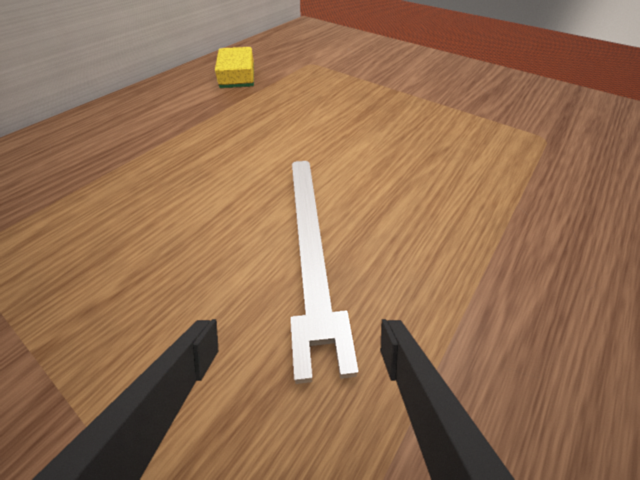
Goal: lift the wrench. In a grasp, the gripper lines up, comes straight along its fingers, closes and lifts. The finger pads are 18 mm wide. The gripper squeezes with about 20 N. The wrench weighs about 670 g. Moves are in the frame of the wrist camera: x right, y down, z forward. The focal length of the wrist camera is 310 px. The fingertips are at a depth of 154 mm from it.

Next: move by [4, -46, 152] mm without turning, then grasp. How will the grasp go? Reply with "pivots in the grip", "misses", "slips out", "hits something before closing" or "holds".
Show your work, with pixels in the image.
Open fingertips: [272, 241] and [354, 241]
Their height above the table: 20 mm
Way in: clear.
Between the pads: nothing. They close 1 mm to the side of it.
Answer: misses
